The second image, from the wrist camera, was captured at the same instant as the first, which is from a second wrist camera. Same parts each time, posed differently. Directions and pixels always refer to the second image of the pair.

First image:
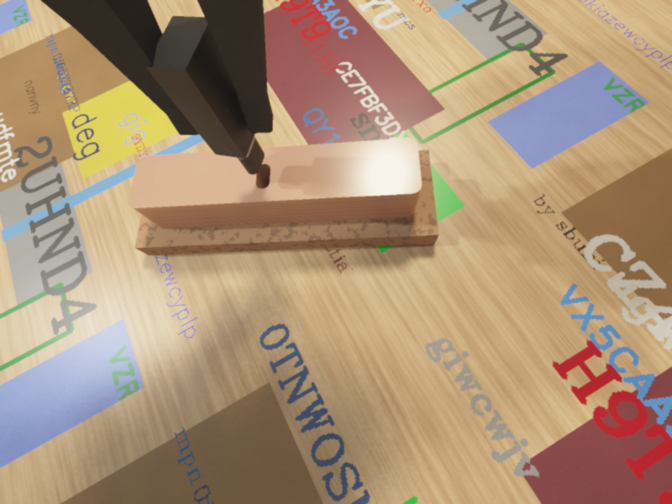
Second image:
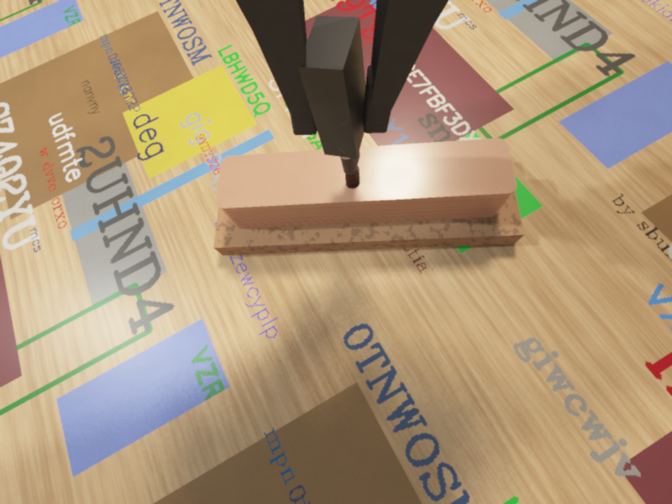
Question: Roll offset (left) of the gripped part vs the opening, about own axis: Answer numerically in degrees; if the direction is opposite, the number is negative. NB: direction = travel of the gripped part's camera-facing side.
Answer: 15.1

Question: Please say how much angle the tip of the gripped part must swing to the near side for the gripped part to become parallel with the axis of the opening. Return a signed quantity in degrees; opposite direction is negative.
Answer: 0.0

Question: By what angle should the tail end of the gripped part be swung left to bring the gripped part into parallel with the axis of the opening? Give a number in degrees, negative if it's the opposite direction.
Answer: -3.3

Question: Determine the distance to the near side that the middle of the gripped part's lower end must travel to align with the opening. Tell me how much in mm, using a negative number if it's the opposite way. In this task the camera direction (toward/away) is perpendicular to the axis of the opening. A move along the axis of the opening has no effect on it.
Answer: -0.3

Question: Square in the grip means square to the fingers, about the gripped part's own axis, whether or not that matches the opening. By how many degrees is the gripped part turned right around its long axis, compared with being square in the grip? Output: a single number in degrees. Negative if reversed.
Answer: -16.6
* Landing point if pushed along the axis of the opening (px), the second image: (353, 176)

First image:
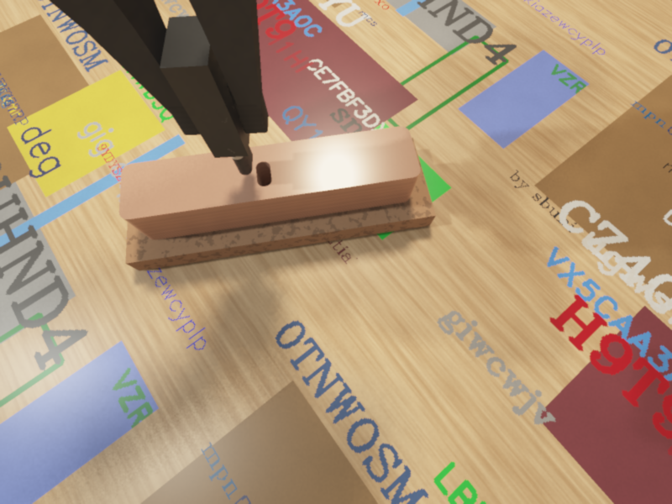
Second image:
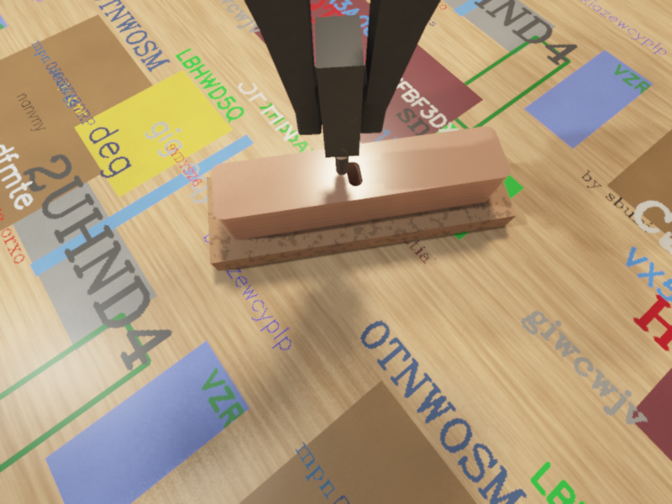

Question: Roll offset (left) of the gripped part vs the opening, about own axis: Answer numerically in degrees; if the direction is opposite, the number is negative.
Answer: 7.1

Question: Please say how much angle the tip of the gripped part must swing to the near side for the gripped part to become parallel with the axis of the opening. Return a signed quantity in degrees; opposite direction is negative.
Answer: 0.3

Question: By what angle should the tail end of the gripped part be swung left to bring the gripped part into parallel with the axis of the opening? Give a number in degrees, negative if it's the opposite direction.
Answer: -1.6

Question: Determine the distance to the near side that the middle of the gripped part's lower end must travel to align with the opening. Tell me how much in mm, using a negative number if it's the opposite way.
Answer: -0.6

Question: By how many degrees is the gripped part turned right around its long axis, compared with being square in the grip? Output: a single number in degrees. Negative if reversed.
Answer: 0.4
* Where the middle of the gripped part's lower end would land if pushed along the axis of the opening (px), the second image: (341, 174)

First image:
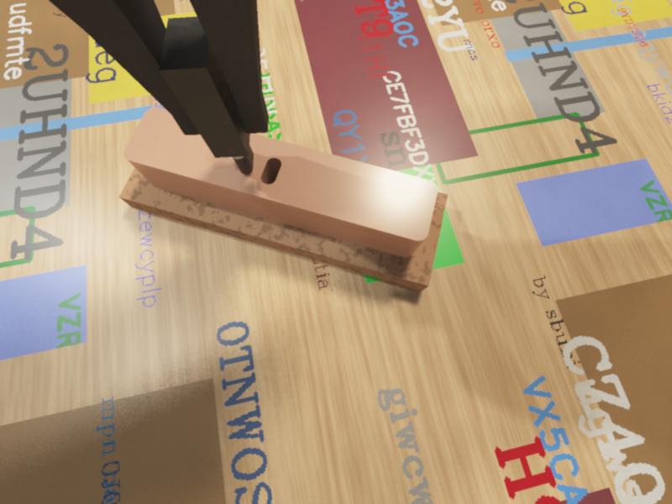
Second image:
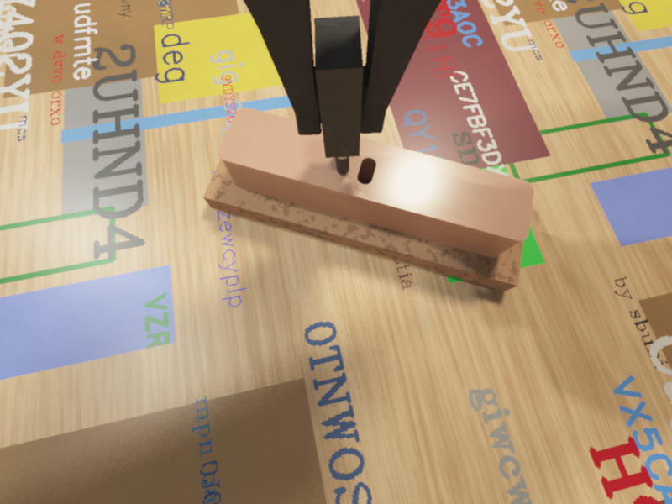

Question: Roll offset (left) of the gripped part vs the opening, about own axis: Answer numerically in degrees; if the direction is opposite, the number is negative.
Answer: -18.1

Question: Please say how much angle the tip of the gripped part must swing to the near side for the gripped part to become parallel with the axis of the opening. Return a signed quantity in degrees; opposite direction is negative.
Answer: -0.5

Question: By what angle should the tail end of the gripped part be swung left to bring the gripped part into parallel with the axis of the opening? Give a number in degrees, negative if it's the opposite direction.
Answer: -4.0

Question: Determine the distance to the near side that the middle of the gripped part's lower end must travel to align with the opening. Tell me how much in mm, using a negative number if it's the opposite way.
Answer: 1.6

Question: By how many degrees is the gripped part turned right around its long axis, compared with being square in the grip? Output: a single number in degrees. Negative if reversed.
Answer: 0.0
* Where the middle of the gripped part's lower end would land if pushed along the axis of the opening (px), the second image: (342, 163)

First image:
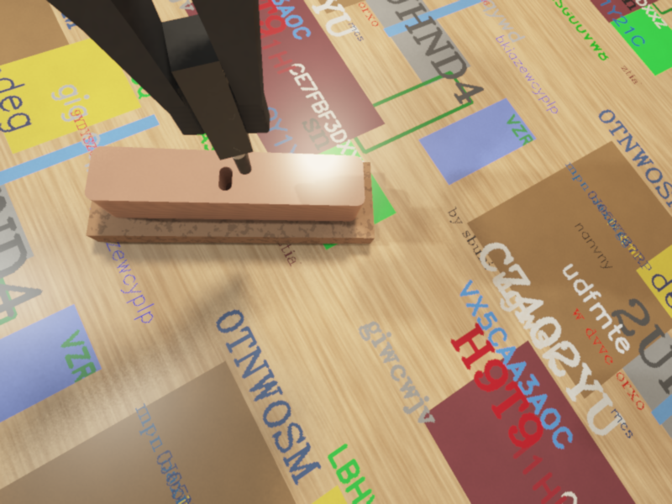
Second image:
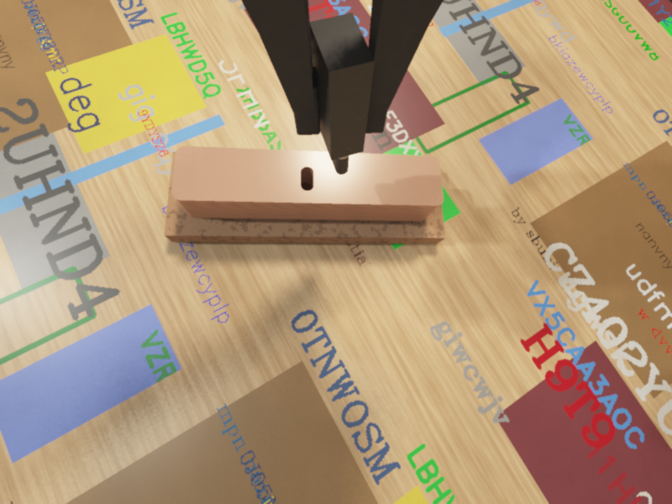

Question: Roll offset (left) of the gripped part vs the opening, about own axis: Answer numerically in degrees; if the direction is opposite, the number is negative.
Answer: -15.3

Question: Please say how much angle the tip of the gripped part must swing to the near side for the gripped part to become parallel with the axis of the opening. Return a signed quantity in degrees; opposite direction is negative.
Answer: -3.6

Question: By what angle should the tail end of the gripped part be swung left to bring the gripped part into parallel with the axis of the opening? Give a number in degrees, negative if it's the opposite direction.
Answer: -7.6

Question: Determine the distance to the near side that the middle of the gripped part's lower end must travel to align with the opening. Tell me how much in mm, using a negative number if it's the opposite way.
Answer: -2.5

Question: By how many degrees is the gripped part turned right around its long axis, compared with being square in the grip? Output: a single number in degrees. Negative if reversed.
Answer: 15.3
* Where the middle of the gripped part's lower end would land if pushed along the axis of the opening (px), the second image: (332, 189)
